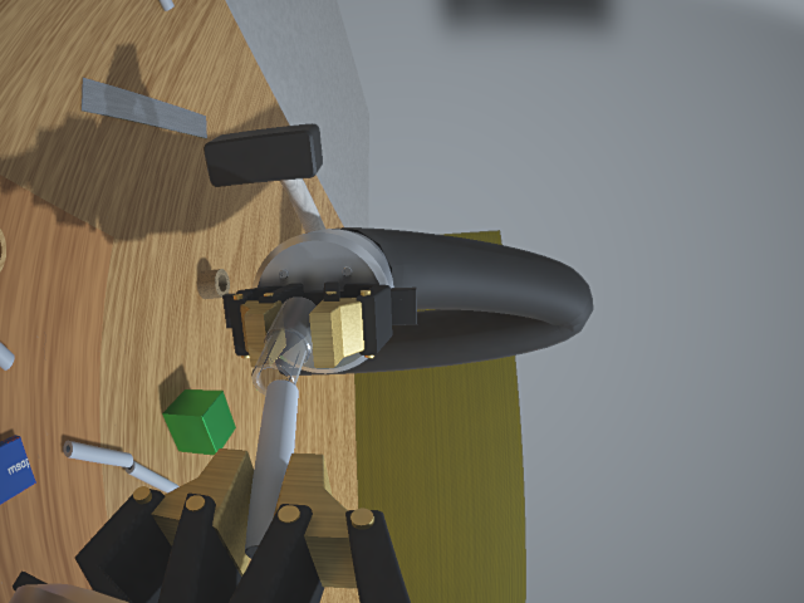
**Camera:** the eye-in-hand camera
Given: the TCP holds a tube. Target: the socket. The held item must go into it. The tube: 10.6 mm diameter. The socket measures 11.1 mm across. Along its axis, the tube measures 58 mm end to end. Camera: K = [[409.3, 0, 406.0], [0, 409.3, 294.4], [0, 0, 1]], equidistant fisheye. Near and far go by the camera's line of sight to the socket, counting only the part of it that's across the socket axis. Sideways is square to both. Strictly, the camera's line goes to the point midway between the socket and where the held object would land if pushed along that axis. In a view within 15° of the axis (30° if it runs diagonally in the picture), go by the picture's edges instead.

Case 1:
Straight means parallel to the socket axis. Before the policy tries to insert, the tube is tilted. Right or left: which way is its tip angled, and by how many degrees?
Left, 8 degrees

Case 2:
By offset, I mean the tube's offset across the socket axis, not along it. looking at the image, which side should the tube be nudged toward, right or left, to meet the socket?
left

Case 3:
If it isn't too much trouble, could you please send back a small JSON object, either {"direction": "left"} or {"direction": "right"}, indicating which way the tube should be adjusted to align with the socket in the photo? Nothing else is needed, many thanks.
{"direction": "left"}

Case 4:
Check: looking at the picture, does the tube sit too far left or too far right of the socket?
Too far right

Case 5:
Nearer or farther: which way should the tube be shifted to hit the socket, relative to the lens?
Farther

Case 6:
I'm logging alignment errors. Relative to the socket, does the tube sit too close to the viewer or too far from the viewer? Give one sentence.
It sits too close to the viewer.

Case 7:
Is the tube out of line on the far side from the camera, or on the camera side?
On the camera side, 3 mm.
